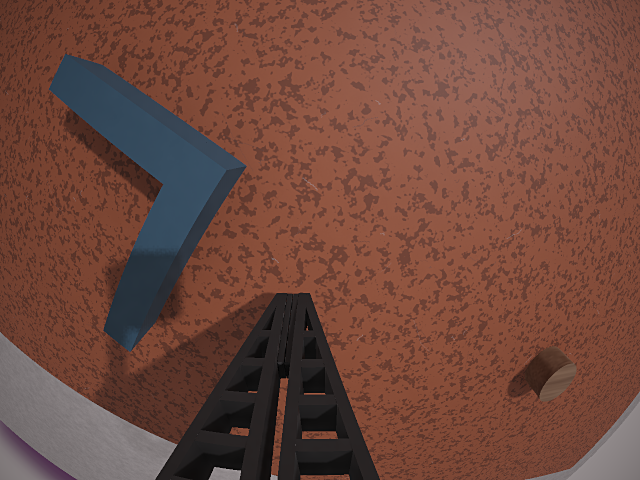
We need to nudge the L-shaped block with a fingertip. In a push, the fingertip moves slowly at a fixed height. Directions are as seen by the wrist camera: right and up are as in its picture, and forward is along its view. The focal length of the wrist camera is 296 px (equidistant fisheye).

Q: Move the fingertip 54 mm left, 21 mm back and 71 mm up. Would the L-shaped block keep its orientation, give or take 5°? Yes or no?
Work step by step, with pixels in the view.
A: The push goes from (293, 300) to (159, 127).
In the view, it goes mostly up.
The center of mass is at (142, 191).
The push's line passes right of the center of mass.
Pushing up, right of the center of mass, turns it counterclockwise.
Answer: No
